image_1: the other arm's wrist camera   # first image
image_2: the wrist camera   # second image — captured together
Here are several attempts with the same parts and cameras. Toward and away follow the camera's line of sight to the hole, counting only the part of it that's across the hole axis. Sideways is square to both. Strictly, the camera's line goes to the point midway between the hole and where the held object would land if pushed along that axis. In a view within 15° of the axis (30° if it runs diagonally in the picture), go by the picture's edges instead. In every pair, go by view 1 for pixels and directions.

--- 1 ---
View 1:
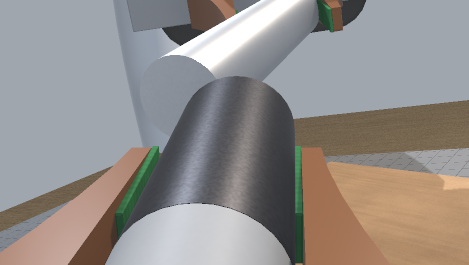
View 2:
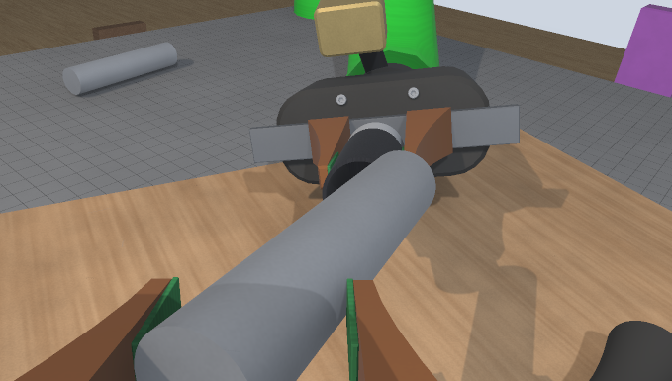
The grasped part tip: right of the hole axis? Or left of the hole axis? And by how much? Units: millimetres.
left, 14.3 mm
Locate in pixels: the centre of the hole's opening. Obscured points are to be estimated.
(238, 129)

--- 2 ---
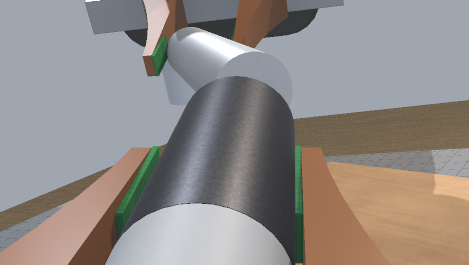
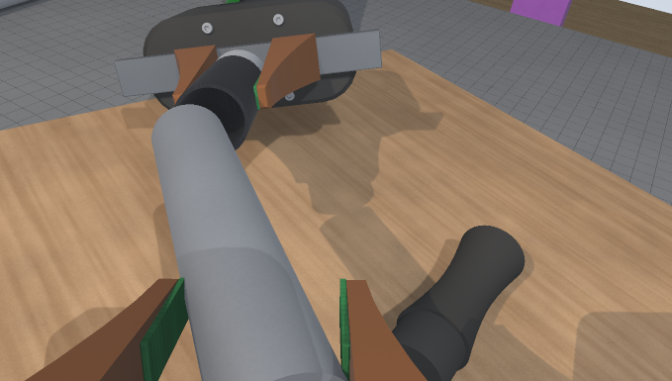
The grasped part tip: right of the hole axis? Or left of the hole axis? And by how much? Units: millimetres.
right, 1.7 mm
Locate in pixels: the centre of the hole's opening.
(238, 129)

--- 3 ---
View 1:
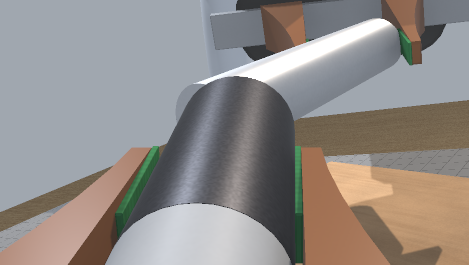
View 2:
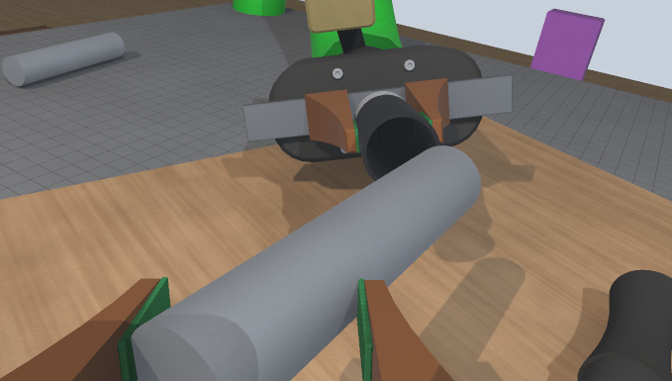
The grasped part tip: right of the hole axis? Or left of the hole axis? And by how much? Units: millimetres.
left, 7.7 mm
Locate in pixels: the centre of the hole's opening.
(238, 129)

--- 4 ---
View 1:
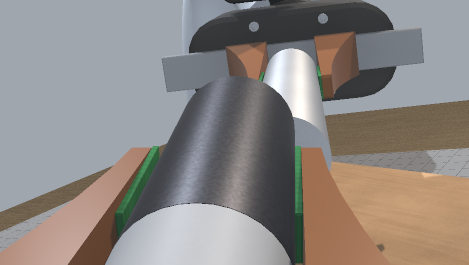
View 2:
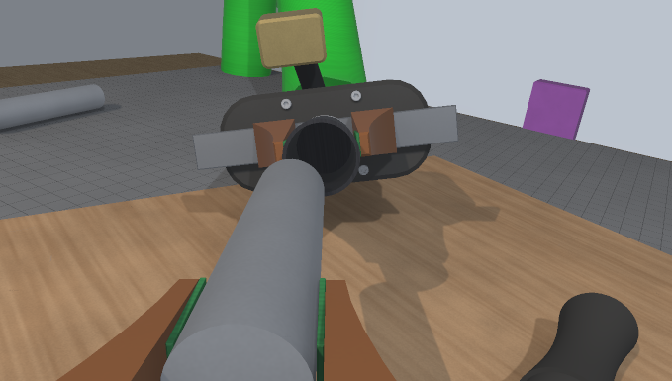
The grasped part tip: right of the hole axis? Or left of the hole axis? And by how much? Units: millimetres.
right, 11.6 mm
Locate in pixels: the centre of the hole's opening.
(238, 129)

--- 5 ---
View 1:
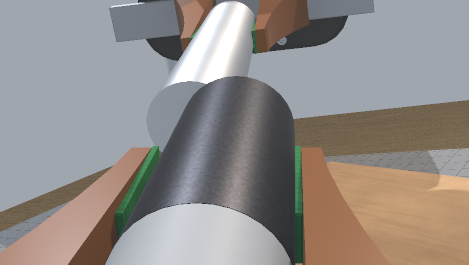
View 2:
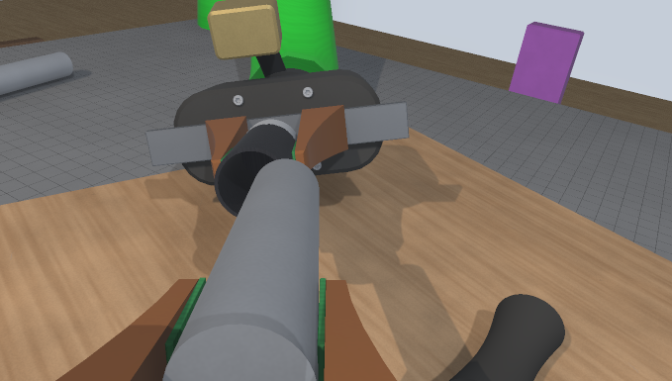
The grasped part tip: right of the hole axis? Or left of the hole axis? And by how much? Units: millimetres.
left, 10.3 mm
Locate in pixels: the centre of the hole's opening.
(238, 129)
